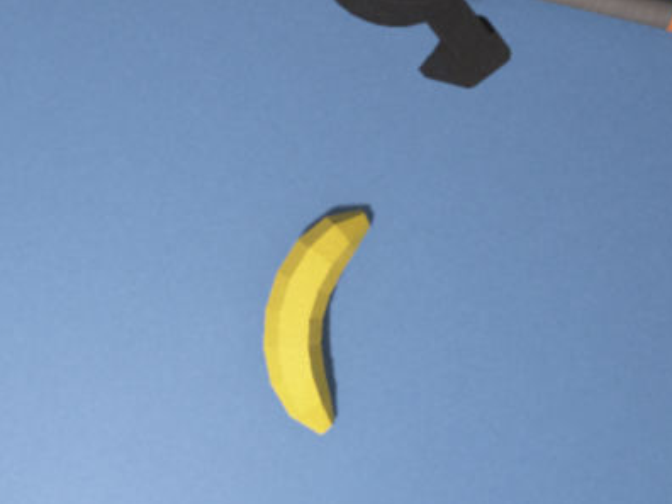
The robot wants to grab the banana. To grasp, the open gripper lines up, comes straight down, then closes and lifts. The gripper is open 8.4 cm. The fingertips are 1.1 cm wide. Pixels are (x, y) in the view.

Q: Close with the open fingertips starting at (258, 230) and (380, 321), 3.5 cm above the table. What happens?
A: The fingers miss it, and close on air.
